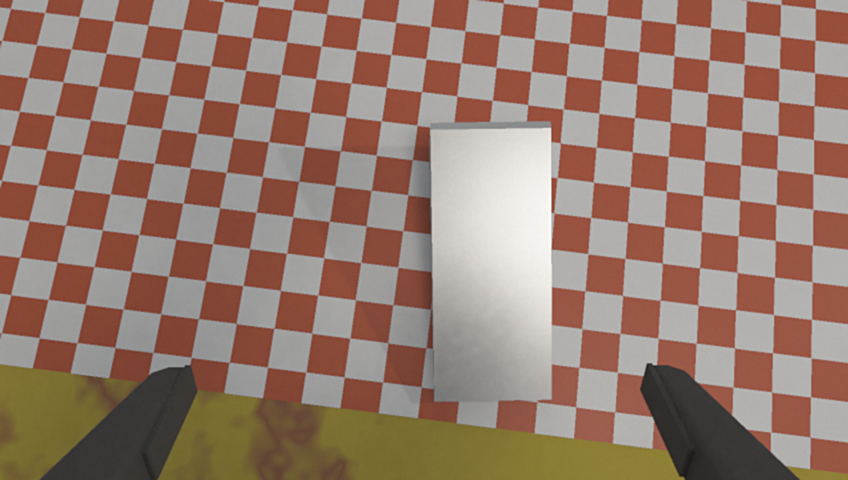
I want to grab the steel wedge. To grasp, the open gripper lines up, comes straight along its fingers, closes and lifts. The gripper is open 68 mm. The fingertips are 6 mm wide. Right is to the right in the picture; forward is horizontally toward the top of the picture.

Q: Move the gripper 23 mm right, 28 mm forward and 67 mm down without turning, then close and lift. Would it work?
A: No.

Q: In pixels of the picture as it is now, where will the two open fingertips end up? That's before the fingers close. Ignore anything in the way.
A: [378, 257] and [625, 256]

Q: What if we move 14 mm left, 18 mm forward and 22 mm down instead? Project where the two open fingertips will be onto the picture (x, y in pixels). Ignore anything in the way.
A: [169, 275] and [520, 274]
